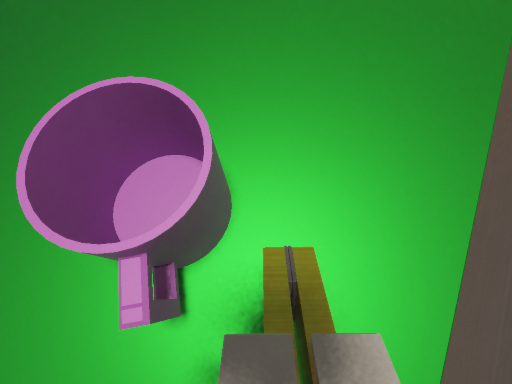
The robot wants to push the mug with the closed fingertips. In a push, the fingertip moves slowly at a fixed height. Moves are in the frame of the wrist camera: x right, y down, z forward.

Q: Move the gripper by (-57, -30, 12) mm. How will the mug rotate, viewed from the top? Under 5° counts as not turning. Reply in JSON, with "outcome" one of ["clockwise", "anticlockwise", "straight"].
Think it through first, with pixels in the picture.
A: The push goes from (287, 264) to (163, 194).
In the picture, it goes mostly left.
The center of mass is at (154, 200). Projected to the push's height, it's at (134, 183).
The push's line passes through the center of mass.
Pushing left, through the center of mass, slides it with almost no turn.
Answer: {"outcome": "straight"}

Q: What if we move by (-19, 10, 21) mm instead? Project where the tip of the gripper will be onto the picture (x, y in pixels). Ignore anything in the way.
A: (245, 272)

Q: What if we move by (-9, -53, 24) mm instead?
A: (265, 149)

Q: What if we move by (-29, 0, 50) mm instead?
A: (230, 243)

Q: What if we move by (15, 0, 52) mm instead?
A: (302, 242)
